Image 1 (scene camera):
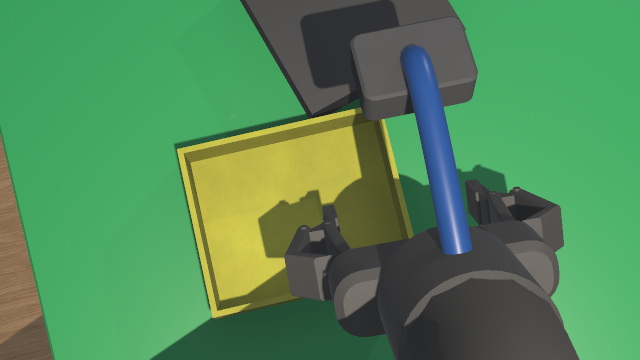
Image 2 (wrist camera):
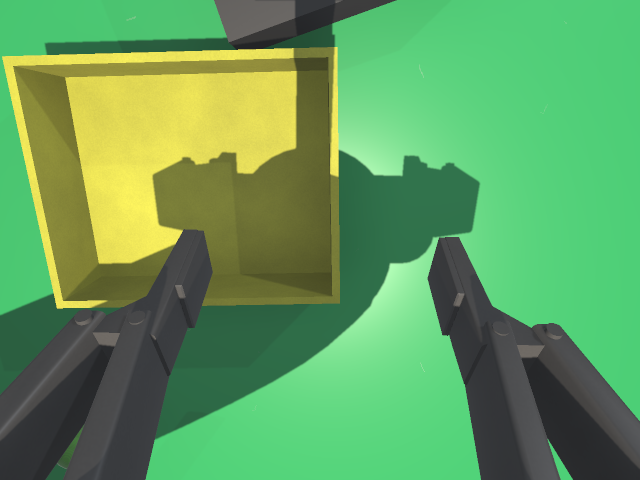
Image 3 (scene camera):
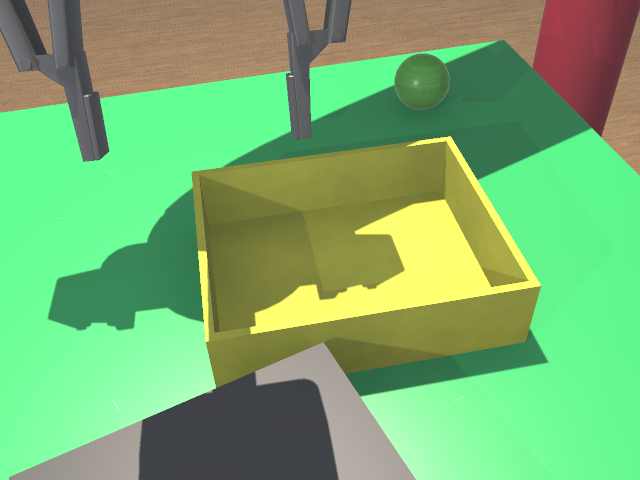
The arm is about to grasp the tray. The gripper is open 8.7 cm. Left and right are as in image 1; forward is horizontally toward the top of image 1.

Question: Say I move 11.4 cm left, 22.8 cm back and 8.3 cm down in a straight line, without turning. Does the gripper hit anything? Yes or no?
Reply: Yes
